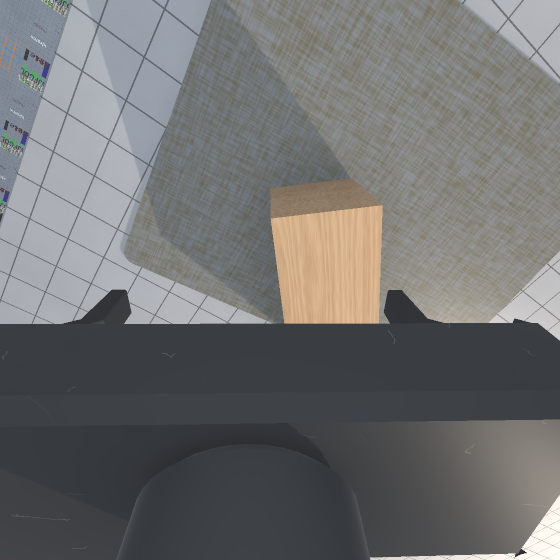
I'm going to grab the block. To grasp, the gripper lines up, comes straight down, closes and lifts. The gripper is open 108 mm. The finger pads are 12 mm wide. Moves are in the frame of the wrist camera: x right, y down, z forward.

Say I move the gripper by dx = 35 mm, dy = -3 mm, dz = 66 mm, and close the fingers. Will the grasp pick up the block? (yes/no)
yes

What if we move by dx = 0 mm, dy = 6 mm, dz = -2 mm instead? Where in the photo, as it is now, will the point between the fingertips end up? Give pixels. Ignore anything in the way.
(258, 317)

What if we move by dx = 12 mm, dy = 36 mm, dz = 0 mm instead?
(287, 386)
